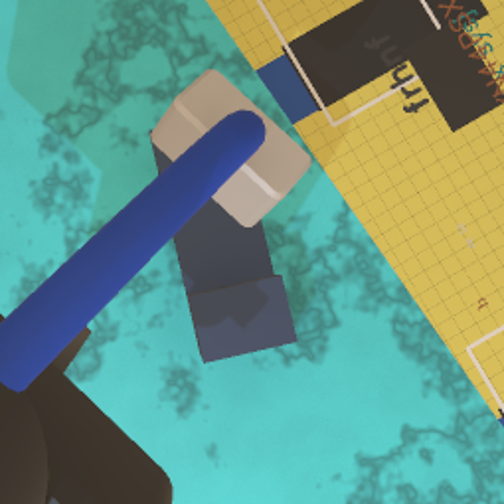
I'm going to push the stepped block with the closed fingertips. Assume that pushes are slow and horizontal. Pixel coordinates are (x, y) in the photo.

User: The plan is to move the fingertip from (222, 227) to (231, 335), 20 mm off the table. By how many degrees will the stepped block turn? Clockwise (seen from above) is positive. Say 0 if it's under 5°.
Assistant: 0
